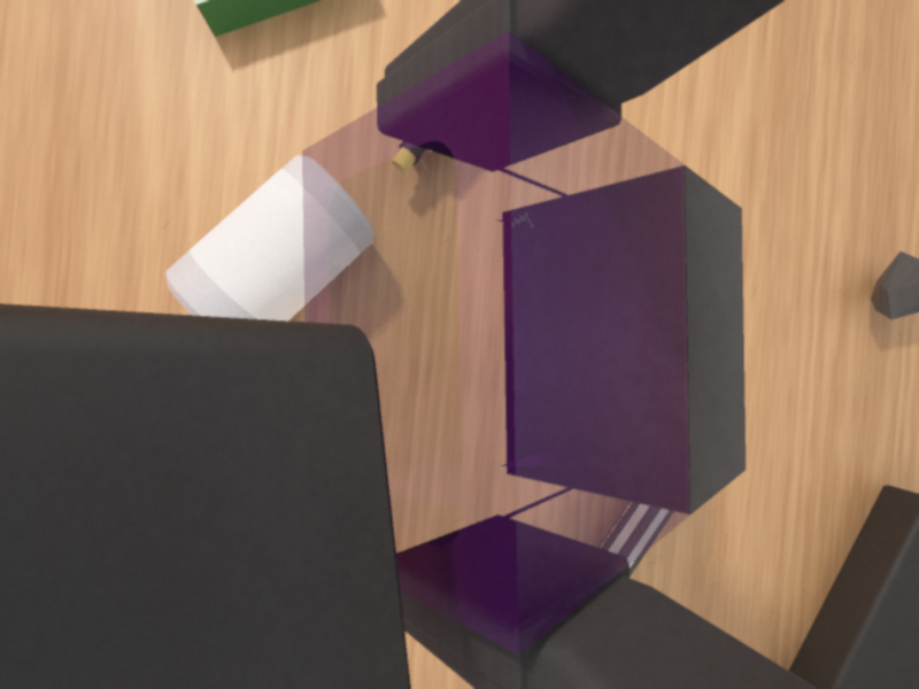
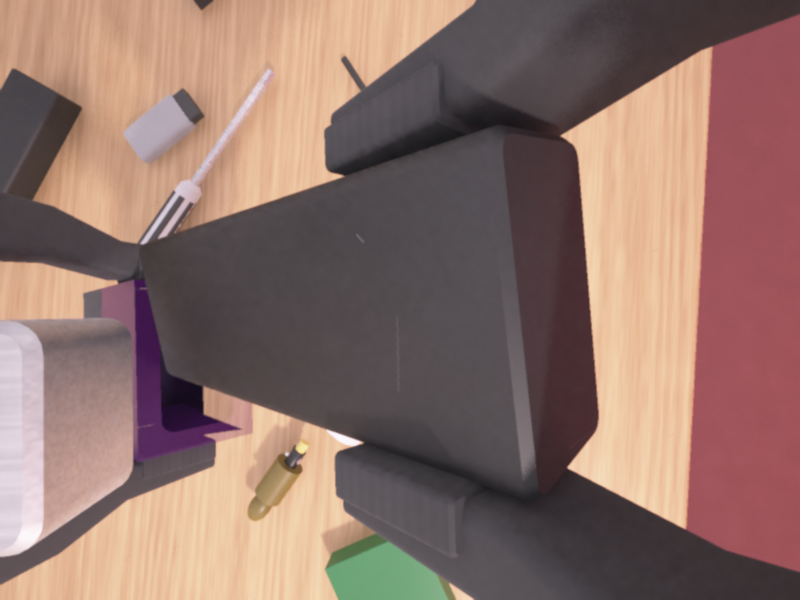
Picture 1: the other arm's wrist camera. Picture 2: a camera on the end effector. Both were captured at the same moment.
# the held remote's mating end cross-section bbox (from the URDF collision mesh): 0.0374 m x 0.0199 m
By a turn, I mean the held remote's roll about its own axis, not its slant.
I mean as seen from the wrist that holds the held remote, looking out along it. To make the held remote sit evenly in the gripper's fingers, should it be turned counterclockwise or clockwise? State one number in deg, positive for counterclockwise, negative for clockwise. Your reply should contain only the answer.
-11

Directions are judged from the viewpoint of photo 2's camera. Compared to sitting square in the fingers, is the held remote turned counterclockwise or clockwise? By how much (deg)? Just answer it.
counterclockwise, 11°
